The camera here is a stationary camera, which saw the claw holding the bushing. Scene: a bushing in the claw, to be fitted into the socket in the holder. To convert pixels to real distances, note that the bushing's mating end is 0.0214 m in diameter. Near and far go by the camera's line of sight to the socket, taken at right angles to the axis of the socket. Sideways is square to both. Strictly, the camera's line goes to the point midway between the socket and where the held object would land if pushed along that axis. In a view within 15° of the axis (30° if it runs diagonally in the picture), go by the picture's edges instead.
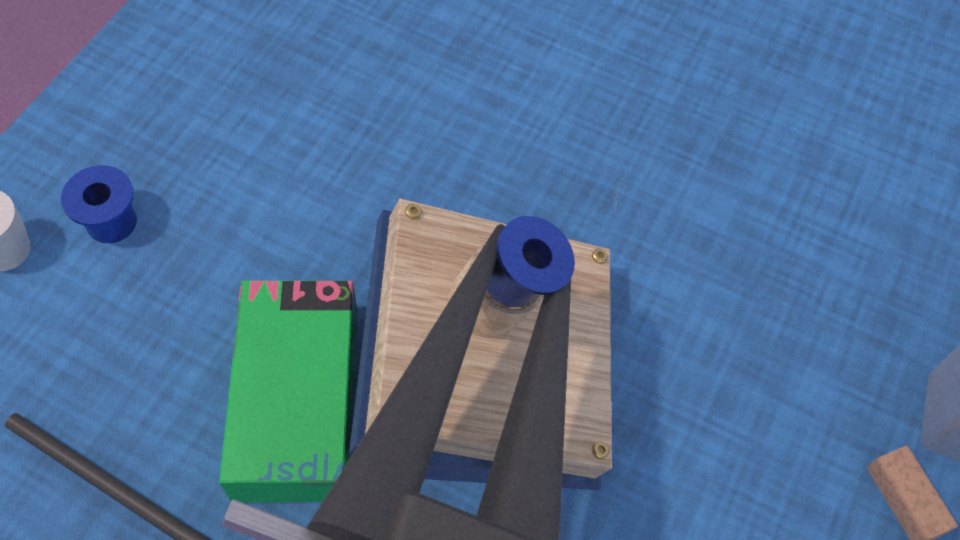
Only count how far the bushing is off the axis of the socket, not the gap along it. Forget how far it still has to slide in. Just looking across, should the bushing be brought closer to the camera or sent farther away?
farther away
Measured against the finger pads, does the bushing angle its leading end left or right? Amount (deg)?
Left, 6.1 degrees
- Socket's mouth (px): (508, 276)
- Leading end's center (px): (509, 280)
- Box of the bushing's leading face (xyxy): [482, 253, 536, 307]
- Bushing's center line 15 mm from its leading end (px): (528, 262)
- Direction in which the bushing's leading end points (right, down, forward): [-0.40, 0.41, 0.82]
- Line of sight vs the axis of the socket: 34.7 degrees
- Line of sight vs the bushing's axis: 35.7 degrees
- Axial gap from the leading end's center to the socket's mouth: 3.5 mm
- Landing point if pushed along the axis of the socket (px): (506, 284)
